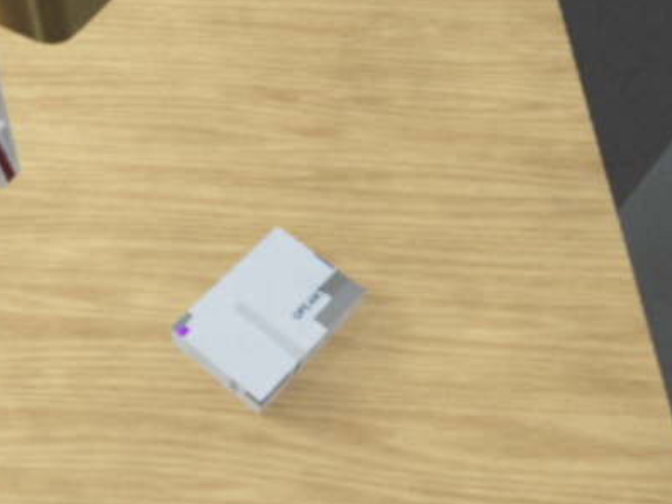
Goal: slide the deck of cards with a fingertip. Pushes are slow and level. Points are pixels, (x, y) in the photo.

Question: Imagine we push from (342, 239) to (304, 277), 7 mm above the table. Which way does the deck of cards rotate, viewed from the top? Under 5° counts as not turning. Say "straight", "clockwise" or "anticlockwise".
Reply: straight
